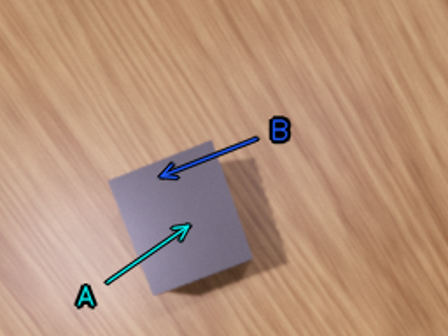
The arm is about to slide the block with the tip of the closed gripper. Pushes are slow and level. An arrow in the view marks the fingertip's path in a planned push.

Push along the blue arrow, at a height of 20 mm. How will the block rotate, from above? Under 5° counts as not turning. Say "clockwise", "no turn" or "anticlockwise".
anticlockwise
